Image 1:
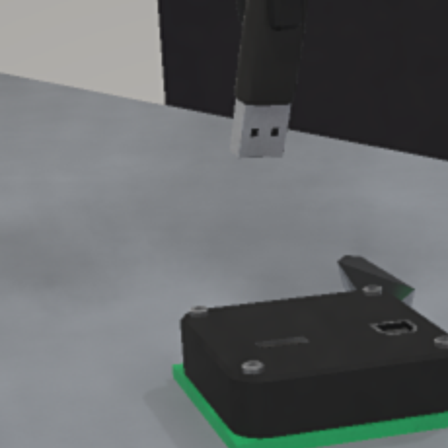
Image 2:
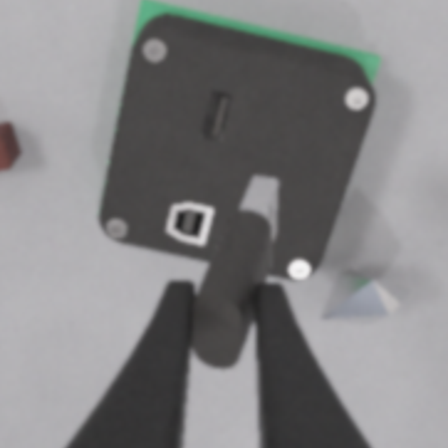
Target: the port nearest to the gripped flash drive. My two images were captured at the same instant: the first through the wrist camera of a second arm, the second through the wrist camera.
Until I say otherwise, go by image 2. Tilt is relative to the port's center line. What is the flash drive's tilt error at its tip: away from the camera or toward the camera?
The tip is off by 4.5° toward the camera.
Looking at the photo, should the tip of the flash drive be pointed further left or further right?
It should be pointed further left.
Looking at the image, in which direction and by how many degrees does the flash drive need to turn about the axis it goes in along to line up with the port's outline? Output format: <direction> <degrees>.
clockwise 12.5
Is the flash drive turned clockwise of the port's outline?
No.
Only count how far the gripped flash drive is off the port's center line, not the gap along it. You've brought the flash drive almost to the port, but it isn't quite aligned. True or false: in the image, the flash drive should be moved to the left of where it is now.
True
